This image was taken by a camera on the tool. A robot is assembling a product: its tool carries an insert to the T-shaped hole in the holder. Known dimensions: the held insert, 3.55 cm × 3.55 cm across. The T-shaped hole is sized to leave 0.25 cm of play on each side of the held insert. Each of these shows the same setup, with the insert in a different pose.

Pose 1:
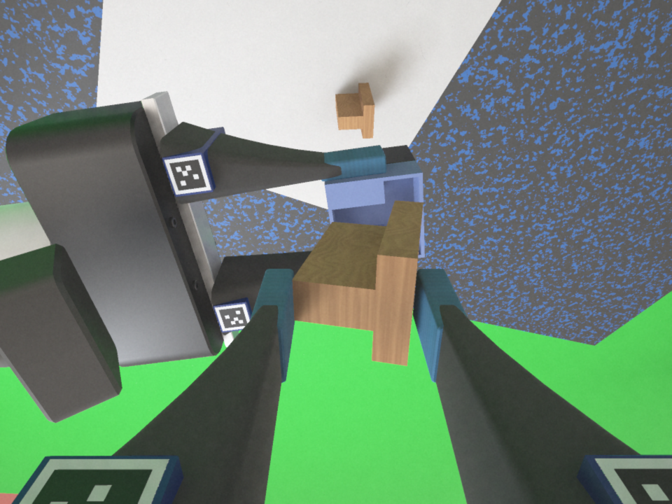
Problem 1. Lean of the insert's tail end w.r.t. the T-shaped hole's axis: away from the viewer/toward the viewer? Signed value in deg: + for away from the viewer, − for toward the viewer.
-9.1
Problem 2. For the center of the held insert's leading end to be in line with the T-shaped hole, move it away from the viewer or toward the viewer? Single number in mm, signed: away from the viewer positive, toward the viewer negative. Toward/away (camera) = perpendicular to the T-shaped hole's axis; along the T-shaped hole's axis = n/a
6.3
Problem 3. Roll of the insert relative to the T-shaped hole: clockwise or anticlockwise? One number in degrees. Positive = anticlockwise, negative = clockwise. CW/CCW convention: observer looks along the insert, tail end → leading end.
-7.2
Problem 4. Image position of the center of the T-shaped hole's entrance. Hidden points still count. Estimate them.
[377, 222]
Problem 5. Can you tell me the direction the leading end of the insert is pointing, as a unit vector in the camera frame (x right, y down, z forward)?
[0.22, -0.39, 0.89]

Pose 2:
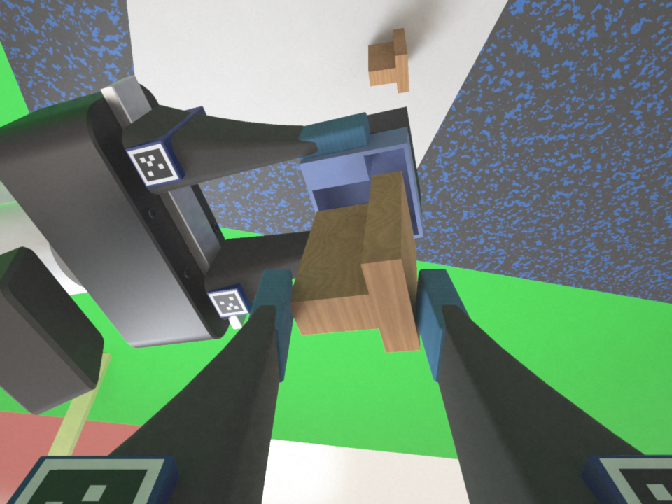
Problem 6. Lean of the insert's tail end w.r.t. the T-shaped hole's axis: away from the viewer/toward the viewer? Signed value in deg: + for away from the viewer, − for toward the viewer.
0.0
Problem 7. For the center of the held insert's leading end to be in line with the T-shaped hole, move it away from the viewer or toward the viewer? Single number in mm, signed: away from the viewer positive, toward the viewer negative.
0.3
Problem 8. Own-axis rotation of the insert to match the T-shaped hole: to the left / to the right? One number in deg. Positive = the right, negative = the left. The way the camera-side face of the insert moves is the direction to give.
0.0
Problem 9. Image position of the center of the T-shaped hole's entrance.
[363, 202]
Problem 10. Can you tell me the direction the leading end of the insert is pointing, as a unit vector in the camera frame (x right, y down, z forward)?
[0.13, -0.59, 0.80]

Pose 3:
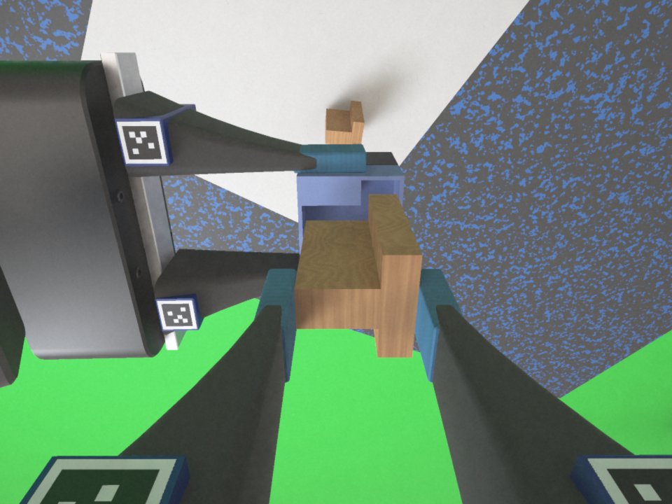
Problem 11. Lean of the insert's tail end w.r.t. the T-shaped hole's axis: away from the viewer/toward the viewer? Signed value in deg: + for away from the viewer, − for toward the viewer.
0.0
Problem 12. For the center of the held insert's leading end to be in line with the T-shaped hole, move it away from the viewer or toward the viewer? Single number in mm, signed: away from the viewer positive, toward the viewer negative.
0.0
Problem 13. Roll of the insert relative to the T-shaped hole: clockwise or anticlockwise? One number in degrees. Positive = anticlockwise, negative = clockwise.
0.0
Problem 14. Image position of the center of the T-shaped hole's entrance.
[349, 226]
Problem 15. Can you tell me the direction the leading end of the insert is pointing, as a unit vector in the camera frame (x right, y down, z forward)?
[0.00, -0.44, 0.90]

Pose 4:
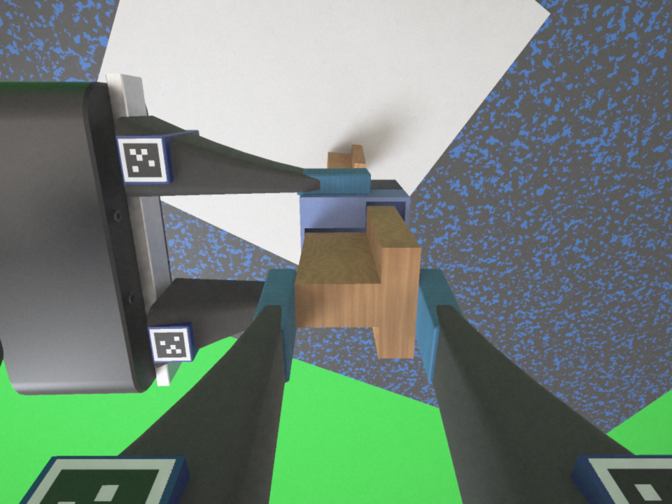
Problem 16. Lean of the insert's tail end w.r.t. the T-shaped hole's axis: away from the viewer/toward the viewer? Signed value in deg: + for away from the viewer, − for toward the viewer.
0.0
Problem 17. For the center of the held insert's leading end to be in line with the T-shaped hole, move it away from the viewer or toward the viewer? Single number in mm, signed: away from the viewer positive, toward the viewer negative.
0.9
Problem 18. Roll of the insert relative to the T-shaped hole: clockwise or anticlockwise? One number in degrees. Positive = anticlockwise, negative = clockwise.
0.0
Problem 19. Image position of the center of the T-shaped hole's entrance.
[354, 250]
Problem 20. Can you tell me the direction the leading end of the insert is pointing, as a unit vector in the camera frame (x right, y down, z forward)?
[-0.01, -0.32, 0.95]

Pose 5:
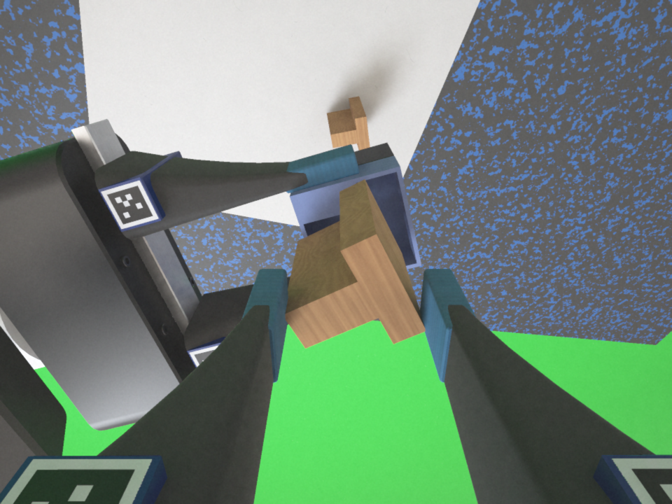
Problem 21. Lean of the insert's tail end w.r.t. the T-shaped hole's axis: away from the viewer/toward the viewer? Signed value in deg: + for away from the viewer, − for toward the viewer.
-0.2
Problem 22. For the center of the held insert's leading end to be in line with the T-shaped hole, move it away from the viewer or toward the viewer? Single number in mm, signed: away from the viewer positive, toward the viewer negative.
-1.2
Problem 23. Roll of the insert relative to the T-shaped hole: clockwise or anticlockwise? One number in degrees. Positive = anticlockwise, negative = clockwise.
11.7
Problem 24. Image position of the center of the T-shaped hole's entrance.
[358, 232]
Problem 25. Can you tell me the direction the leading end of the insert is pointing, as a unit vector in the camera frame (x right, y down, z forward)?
[0.00, -0.44, 0.90]

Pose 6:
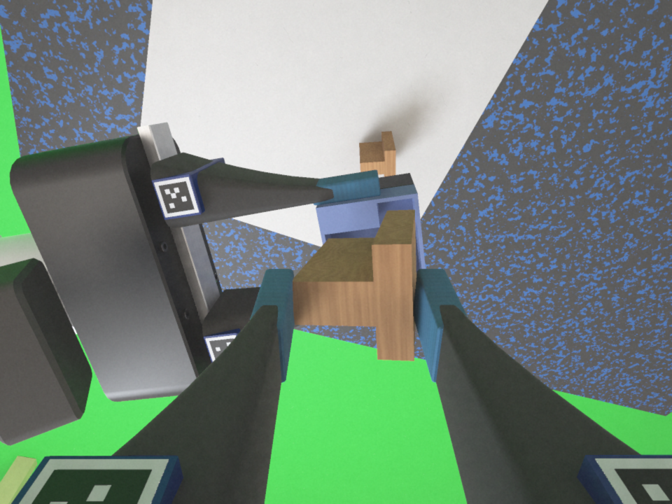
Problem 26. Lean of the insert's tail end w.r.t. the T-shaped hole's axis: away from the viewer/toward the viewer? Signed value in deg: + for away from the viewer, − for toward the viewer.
-5.6
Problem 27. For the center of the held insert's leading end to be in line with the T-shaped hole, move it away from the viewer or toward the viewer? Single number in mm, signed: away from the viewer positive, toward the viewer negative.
3.1
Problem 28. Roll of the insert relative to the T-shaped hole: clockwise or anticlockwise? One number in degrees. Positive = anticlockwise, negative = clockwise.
-4.8
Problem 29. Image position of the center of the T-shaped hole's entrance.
[372, 248]
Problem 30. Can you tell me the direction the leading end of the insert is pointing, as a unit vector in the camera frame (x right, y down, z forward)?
[0.20, -0.27, 0.94]

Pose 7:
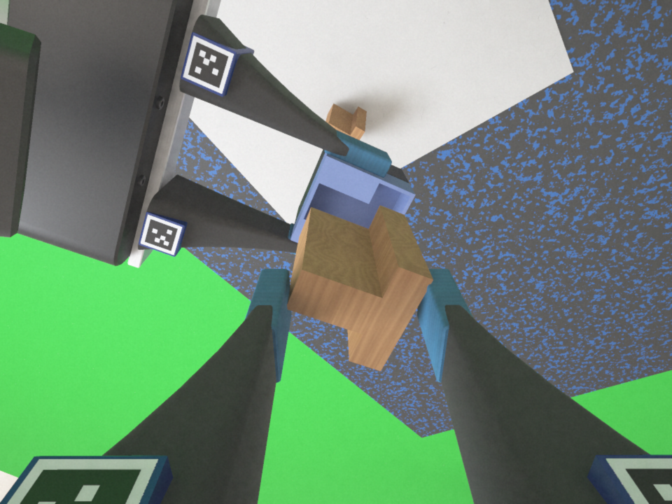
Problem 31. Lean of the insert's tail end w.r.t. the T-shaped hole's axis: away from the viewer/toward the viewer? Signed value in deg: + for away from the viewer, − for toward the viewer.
-0.7
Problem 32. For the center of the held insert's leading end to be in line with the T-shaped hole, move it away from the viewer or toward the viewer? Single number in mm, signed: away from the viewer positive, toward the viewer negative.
2.2
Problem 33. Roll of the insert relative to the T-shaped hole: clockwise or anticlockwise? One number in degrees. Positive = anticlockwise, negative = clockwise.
1.6
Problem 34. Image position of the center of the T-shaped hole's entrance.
[351, 218]
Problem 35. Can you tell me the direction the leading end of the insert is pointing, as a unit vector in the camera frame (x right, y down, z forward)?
[0.00, -0.43, 0.90]

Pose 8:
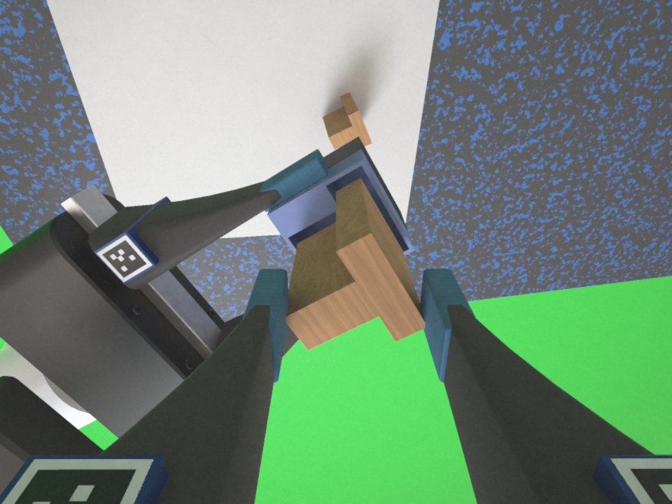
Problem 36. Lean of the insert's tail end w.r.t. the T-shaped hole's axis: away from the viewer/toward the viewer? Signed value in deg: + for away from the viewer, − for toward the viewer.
-0.3
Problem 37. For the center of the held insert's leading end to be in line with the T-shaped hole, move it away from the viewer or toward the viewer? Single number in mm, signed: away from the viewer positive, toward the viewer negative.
-1.2
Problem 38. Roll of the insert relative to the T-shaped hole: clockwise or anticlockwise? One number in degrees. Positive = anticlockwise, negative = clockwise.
0.0
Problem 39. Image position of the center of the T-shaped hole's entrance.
[342, 233]
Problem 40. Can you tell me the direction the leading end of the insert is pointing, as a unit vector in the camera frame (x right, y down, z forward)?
[0.00, -0.44, 0.90]
